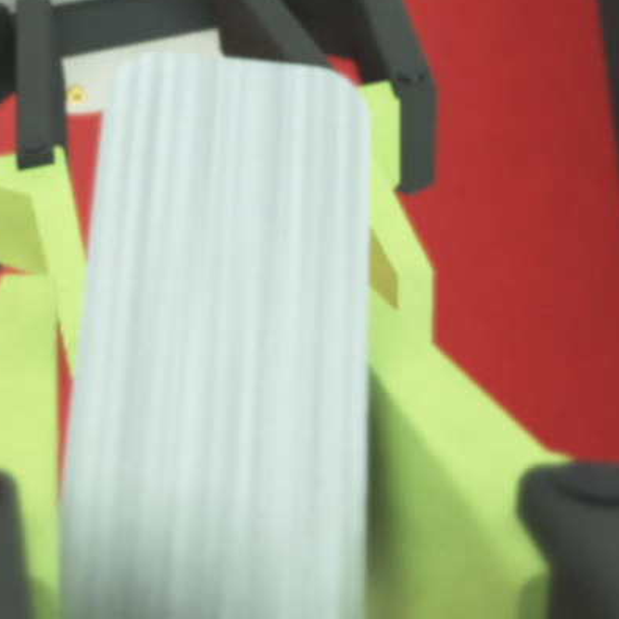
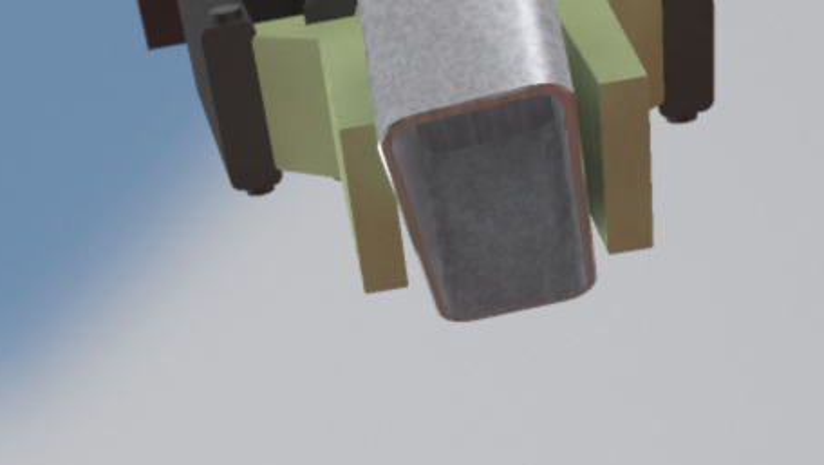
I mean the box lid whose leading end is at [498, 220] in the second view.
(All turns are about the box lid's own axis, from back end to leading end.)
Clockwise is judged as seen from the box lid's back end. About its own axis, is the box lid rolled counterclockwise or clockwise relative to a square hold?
clockwise
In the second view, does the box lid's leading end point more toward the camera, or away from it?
toward
